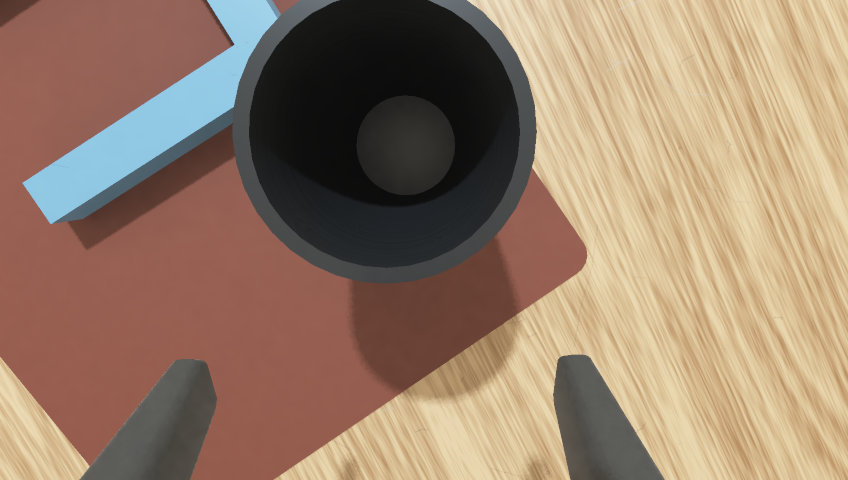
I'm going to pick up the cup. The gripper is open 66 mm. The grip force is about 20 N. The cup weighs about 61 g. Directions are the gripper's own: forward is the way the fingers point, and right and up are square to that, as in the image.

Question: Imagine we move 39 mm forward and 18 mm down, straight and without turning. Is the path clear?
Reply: Yes.
